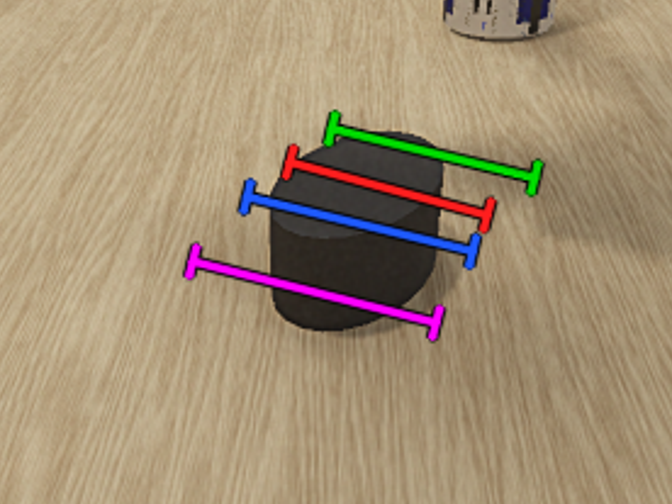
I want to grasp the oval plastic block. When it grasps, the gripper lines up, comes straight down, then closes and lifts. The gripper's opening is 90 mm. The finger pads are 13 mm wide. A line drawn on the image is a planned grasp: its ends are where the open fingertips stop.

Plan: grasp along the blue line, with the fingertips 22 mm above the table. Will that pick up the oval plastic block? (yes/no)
yes
